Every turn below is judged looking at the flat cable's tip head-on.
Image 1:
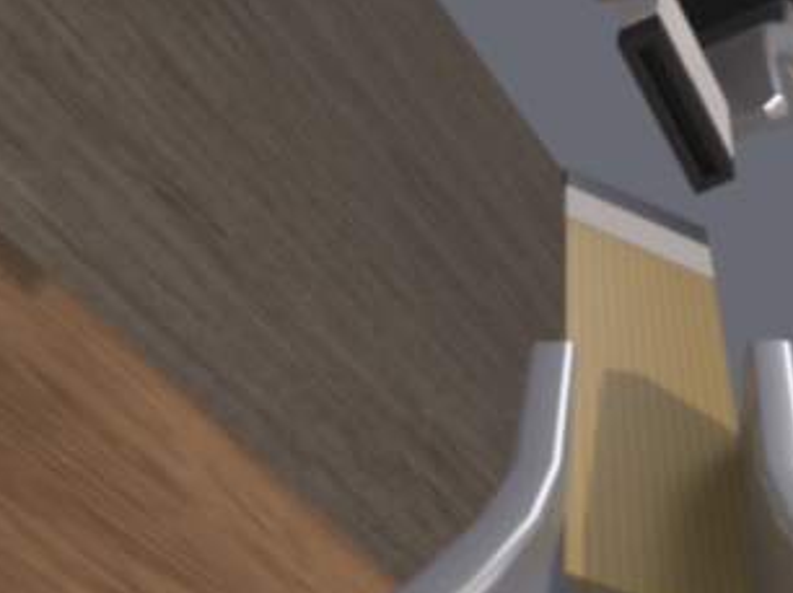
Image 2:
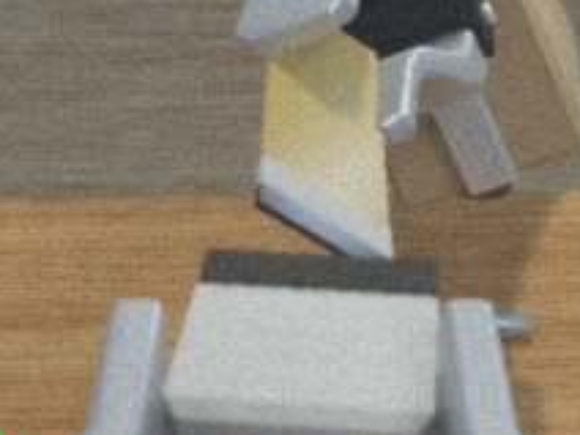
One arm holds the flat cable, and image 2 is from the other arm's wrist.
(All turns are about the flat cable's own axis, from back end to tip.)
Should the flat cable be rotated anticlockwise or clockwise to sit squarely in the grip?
Clockwise
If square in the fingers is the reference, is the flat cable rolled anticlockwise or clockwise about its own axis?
Anticlockwise
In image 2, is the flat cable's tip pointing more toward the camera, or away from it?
Toward
